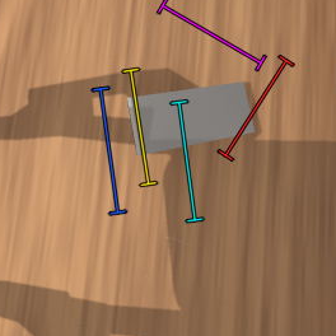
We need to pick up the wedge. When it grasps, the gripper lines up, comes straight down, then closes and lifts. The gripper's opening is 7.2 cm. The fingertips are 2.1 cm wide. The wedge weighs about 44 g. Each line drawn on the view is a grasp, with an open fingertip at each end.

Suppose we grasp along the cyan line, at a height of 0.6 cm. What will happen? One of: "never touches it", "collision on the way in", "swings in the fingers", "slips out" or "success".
collision on the way in
